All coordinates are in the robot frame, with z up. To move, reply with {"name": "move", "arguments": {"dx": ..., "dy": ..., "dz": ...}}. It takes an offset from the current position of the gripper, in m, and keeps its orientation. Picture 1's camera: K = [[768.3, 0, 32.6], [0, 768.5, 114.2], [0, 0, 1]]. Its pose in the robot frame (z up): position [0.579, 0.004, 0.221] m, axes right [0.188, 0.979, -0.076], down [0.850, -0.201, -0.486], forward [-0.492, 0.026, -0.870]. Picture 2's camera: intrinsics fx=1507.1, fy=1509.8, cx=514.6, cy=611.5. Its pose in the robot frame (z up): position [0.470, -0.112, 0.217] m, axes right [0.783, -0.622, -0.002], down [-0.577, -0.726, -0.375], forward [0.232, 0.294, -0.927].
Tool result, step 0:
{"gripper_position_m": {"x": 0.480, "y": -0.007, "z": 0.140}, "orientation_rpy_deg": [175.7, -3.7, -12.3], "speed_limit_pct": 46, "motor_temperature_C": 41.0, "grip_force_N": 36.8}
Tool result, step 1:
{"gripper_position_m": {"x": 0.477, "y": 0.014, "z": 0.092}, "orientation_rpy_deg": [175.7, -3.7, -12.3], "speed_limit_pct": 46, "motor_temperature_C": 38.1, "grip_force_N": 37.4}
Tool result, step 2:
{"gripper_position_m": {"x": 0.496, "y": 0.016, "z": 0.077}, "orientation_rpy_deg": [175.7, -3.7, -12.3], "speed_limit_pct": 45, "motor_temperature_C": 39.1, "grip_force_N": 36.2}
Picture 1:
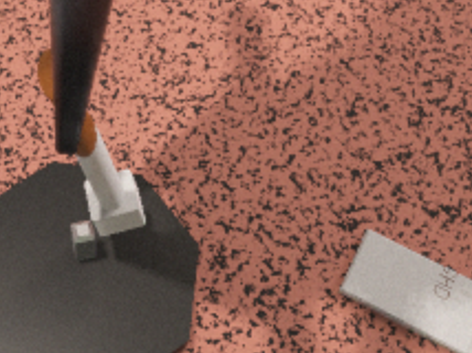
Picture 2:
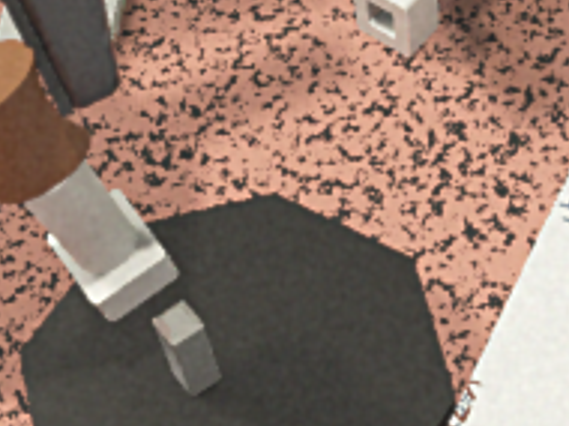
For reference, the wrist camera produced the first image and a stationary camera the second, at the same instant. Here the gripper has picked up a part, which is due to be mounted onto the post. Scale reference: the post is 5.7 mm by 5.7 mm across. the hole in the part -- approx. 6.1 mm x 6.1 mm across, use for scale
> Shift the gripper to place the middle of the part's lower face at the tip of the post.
{"name": "move", "arguments": {"dx": 0.002, "dy": -0.010, "dz": -0.003}}
